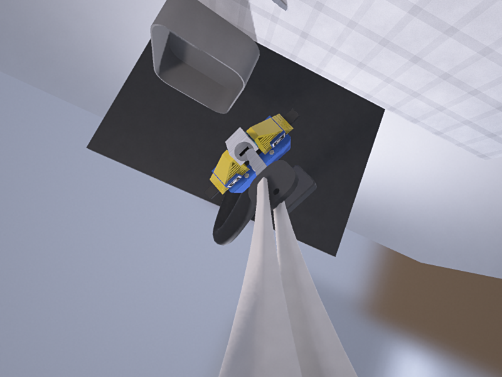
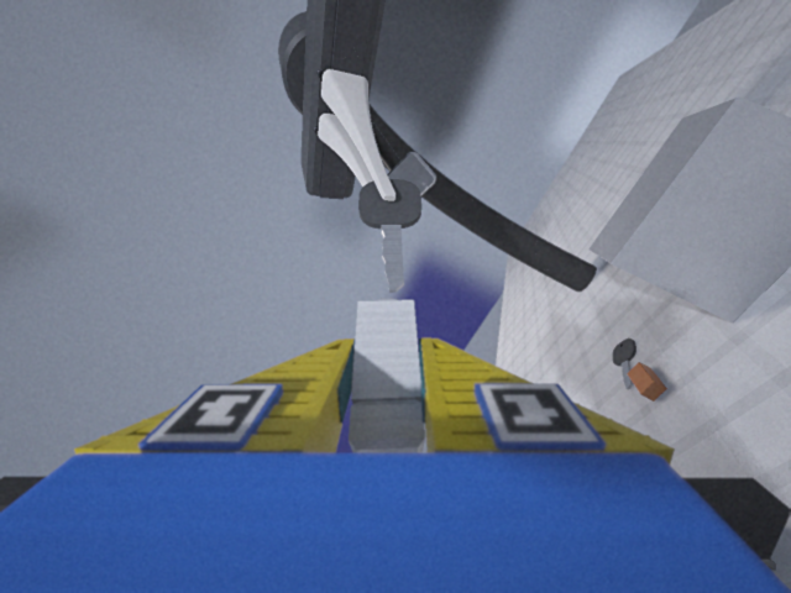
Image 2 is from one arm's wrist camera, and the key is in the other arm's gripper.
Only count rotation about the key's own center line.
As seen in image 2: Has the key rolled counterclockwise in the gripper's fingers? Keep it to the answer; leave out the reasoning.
Yes

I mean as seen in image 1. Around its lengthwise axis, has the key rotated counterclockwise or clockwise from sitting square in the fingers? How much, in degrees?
15° clockwise
